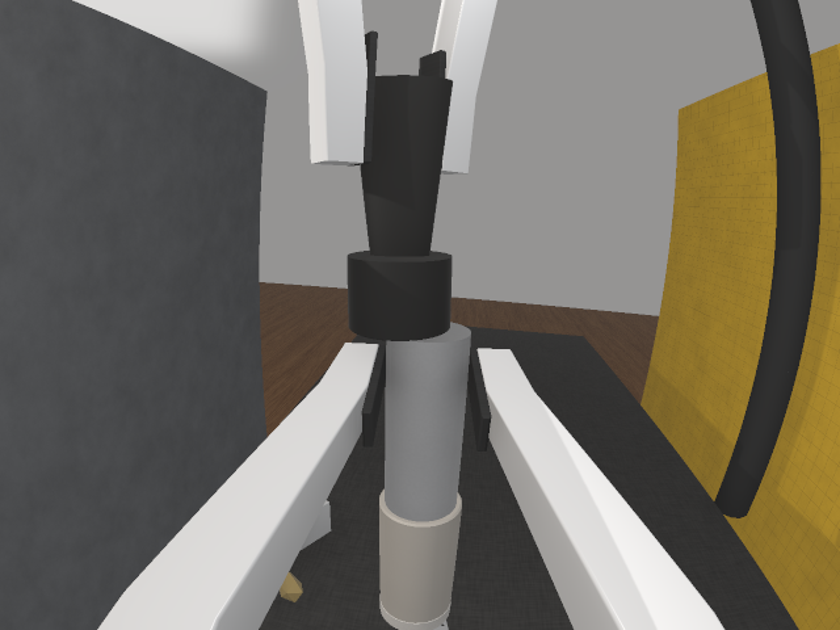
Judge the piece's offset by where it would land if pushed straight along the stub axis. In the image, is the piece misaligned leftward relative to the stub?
Yes
